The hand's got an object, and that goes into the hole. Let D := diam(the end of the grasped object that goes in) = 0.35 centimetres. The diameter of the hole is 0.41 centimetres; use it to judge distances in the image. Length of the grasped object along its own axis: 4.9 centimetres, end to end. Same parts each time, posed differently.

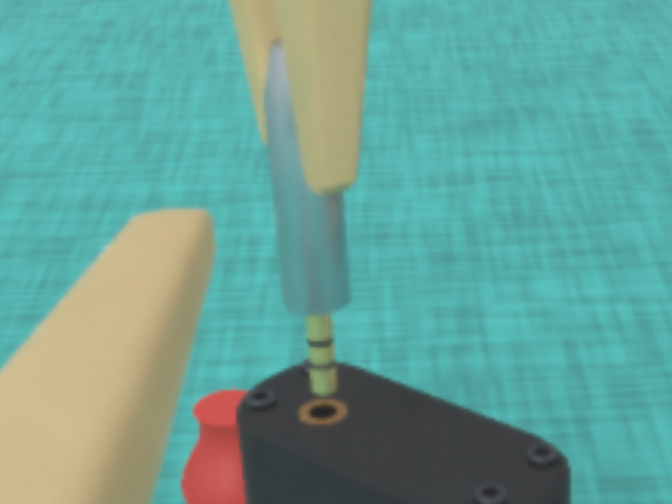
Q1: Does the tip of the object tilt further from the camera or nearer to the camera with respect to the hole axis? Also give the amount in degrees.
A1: 1° nearer

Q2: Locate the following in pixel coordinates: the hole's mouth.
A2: (323, 412)

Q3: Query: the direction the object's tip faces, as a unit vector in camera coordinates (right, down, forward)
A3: [0.02, 0.90, 0.44]

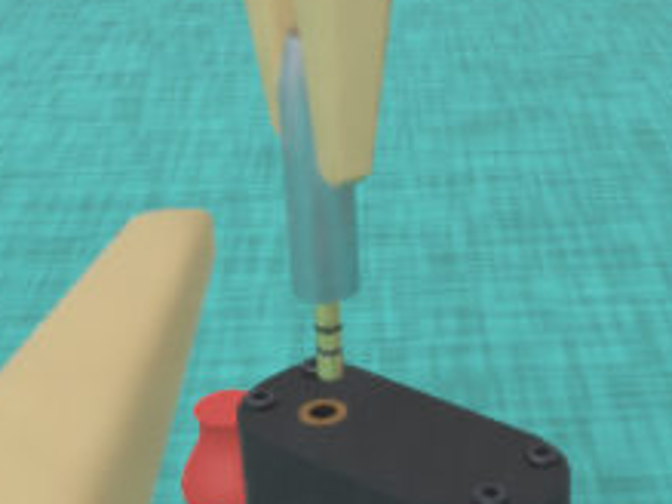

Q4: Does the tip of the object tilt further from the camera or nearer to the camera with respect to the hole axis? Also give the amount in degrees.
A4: 2° further

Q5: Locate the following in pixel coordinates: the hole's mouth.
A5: (323, 412)

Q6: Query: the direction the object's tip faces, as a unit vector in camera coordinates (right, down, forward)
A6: [0.00, 0.87, 0.49]
